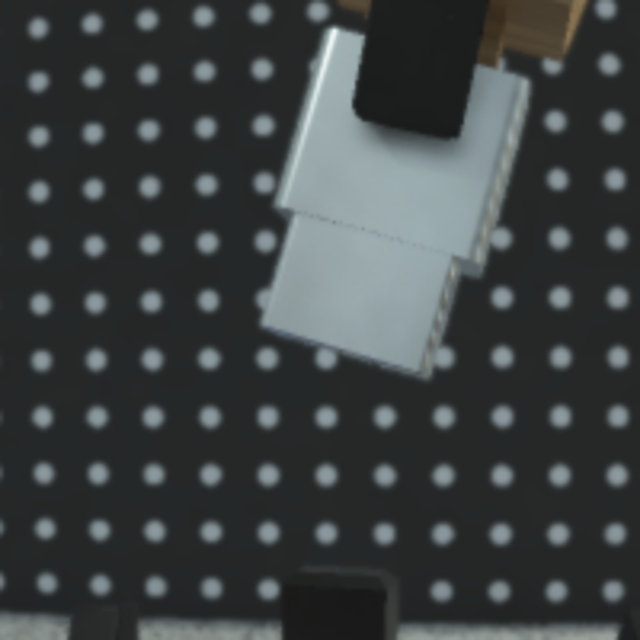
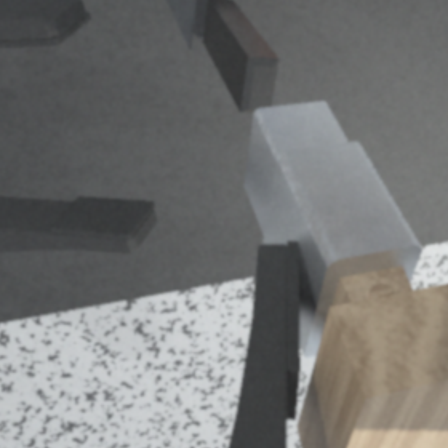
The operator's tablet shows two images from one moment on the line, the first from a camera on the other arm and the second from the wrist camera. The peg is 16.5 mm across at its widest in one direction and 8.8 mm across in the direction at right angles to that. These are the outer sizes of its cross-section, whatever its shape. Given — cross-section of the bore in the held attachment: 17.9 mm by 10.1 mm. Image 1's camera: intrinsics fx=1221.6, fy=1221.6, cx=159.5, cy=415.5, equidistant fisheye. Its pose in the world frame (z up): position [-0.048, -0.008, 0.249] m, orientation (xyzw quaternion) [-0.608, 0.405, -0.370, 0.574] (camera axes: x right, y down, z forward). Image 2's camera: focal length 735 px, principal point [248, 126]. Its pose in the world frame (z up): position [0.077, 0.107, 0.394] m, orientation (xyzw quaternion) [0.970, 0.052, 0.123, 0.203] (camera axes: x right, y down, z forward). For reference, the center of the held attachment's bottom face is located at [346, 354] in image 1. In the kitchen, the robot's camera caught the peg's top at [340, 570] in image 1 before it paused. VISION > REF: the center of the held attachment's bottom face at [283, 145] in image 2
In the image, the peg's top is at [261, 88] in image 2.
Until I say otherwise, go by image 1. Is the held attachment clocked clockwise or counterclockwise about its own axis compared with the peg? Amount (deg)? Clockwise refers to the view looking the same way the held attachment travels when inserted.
7° counterclockwise
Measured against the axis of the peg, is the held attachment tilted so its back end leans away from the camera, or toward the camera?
away
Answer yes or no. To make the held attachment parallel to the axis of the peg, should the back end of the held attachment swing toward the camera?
yes
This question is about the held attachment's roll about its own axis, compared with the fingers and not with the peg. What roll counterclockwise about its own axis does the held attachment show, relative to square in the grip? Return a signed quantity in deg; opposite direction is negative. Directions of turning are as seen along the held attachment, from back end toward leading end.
-5
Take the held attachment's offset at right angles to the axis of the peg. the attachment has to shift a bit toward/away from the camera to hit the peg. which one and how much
away, 3 mm
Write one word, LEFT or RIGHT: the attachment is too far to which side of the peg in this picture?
RIGHT
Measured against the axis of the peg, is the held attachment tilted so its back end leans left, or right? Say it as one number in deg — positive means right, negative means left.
+17
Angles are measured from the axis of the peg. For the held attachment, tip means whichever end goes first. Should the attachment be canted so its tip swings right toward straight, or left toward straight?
Right
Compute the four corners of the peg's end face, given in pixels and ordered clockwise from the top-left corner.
[296, 571], [305, 565], [385, 569], [377, 575]
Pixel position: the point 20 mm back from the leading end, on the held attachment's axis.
[384, 227]
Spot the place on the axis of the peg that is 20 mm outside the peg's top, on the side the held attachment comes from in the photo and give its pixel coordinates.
[341, 441]
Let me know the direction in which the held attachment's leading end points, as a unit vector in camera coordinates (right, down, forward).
[-0.29, 0.96, 0.06]
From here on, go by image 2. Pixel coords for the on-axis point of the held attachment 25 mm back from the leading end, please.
[321, 224]
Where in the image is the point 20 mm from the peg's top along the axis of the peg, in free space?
[279, 117]
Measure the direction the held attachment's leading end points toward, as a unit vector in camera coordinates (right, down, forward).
[-0.28, -0.64, 0.71]
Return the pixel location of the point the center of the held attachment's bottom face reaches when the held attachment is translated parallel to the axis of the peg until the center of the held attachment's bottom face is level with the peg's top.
[252, 93]
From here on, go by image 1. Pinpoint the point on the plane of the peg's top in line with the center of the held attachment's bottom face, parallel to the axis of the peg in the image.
[346, 573]
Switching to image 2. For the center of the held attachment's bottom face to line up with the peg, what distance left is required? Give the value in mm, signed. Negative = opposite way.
-2
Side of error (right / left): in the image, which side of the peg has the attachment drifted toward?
Left
